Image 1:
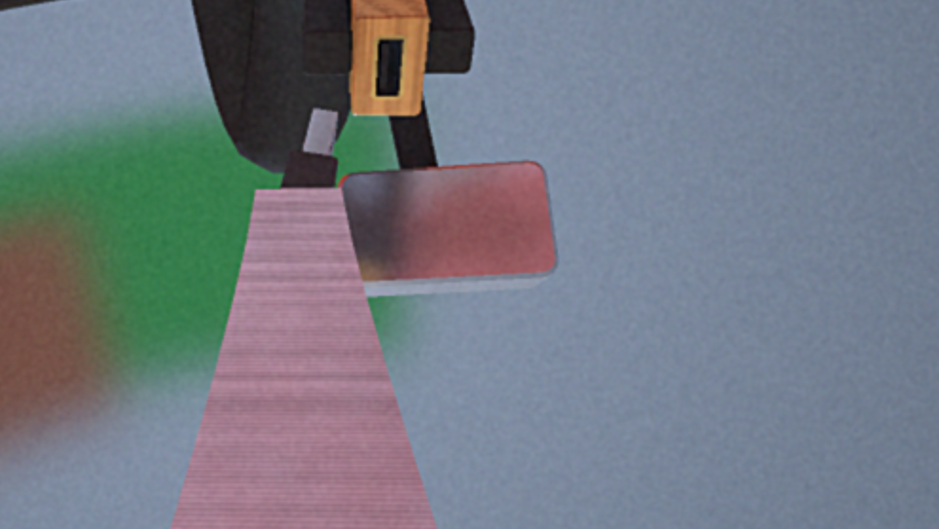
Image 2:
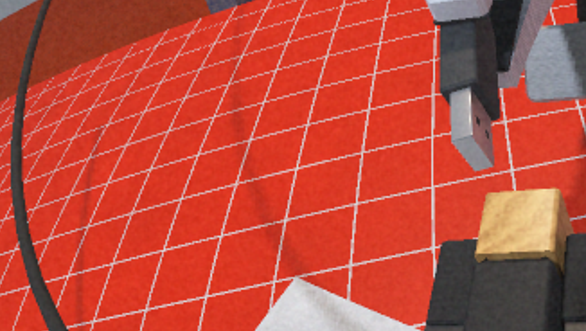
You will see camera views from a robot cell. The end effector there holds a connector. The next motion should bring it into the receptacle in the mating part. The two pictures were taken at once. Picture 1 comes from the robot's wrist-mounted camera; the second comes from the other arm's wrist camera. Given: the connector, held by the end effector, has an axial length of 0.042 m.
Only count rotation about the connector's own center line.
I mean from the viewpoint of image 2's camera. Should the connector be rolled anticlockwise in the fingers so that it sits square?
no

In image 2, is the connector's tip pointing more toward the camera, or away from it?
toward

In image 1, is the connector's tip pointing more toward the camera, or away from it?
away
